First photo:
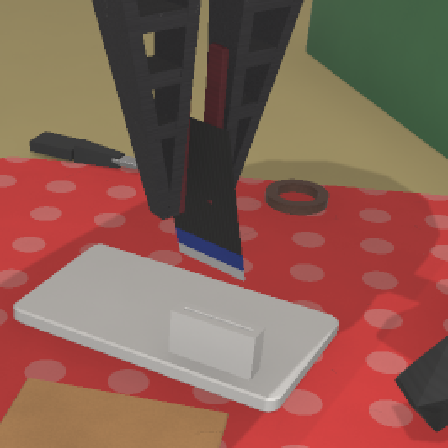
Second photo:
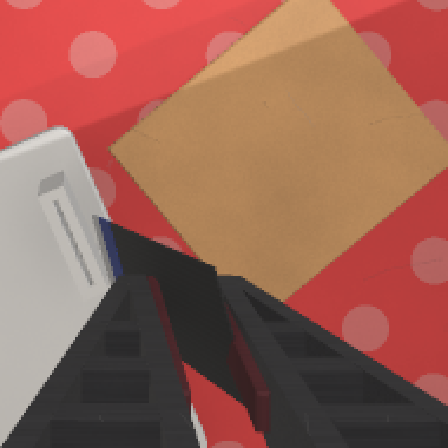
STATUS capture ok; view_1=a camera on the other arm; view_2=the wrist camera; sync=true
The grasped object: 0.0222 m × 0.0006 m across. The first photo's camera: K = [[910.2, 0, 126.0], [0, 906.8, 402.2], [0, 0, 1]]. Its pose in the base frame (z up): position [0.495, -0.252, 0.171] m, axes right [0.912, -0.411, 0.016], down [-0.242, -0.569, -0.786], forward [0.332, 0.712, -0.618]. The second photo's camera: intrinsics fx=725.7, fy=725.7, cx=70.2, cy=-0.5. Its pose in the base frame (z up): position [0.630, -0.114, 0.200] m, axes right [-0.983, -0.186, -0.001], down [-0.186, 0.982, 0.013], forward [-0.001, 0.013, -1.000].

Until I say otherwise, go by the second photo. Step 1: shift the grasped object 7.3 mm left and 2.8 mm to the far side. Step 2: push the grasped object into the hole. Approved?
No. Swing the grasped object's tail end 20° left and 7° to the far side, pivoting on its tip. Twist it 9° counterclockwise, as seen from its tail end. Then make that move, and guide it straight in.

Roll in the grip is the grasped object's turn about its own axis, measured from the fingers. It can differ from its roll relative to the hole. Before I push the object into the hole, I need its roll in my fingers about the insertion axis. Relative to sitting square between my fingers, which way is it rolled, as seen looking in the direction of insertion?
Counterclockwise

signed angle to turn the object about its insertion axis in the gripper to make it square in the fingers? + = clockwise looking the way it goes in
+16°
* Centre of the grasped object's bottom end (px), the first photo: (211, 265)
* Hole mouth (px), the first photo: (217, 319)
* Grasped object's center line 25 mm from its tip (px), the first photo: (202, 200)
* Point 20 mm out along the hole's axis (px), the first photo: (222, 261)
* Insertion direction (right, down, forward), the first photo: [-0.02, 0.79, 0.62]
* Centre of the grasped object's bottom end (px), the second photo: (106, 264)
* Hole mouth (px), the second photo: (73, 243)
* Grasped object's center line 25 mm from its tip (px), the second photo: (156, 293)
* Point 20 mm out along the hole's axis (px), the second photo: (73, 275)
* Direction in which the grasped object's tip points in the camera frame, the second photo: [-0.32, 0.12, 0.94]
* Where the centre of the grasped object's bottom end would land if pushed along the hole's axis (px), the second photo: (101, 230)
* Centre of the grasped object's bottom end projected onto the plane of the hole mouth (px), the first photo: (206, 331)

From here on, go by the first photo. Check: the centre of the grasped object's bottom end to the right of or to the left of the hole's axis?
Left
